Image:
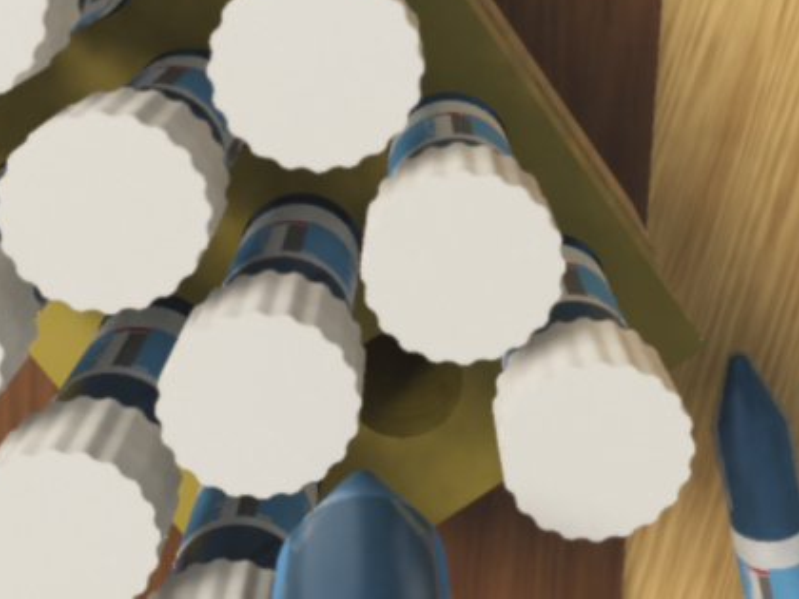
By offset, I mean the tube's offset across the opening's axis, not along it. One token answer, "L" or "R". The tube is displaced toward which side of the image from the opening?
L
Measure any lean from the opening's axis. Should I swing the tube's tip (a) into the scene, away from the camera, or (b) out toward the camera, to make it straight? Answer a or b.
b
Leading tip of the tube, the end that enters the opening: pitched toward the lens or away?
Away
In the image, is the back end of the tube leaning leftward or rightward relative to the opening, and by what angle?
Rightward, 3°
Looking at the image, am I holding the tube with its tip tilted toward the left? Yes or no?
Yes
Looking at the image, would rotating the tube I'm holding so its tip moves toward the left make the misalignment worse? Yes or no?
Yes
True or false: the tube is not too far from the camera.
True
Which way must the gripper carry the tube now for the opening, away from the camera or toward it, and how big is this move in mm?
Away from the camera, 7 mm.
